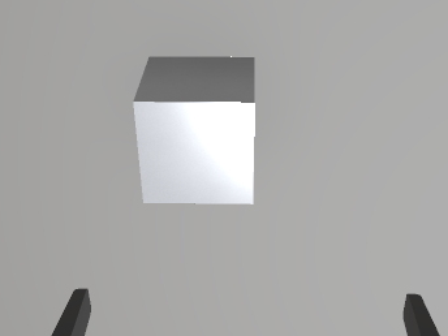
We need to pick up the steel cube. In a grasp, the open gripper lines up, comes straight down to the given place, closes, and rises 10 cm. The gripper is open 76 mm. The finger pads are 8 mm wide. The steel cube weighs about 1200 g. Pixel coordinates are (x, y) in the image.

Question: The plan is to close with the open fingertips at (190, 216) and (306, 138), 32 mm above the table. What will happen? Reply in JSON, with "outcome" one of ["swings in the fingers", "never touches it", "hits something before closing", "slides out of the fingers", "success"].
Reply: {"outcome": "slides out of the fingers"}
